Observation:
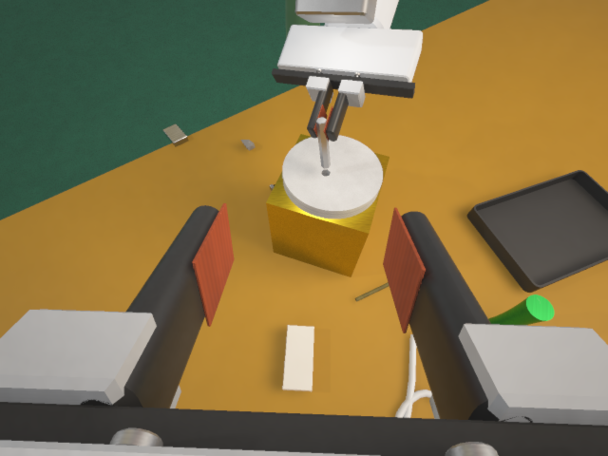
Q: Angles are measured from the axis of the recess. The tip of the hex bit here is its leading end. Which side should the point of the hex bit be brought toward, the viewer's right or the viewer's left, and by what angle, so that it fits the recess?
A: The viewer's left, 9°
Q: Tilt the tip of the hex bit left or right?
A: Left
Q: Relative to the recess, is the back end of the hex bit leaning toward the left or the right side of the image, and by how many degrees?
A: Toward the left side, 9 degrees
